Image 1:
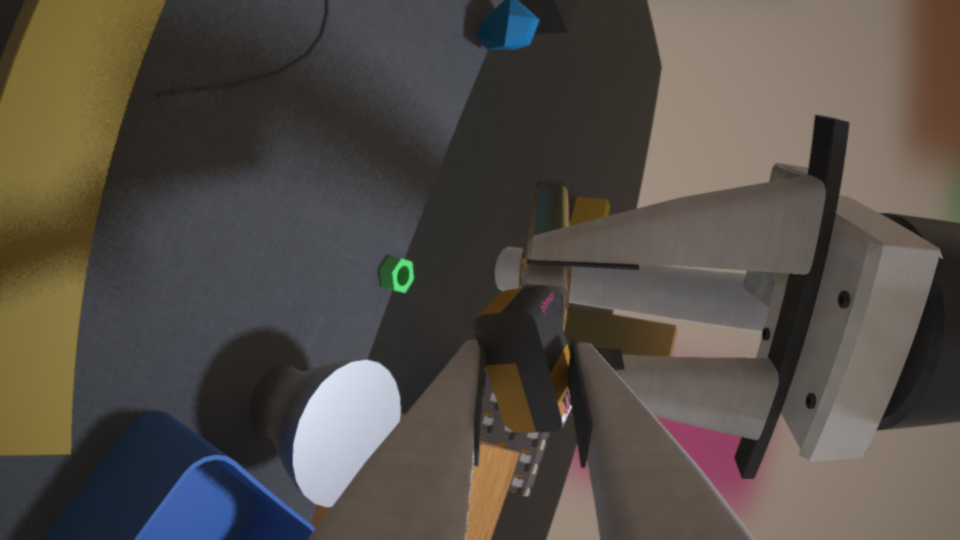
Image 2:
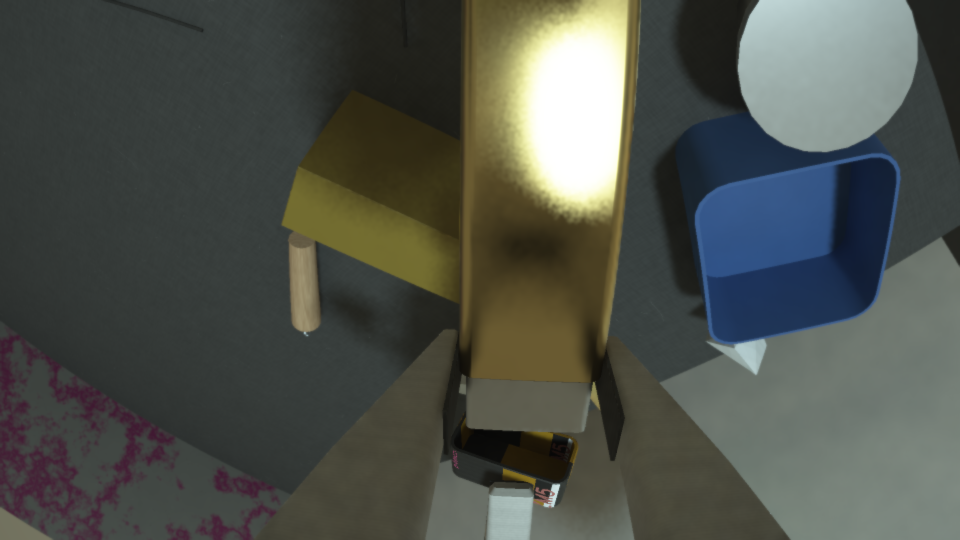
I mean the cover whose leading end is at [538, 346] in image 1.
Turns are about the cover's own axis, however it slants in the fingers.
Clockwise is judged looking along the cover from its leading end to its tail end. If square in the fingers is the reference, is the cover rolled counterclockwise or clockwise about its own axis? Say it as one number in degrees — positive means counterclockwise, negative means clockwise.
-18.4
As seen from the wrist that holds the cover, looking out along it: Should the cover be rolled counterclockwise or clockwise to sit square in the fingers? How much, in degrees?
18.4 degrees clockwise
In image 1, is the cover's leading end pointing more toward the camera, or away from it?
away
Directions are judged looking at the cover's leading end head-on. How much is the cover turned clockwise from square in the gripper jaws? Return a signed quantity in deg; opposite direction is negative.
+18.4
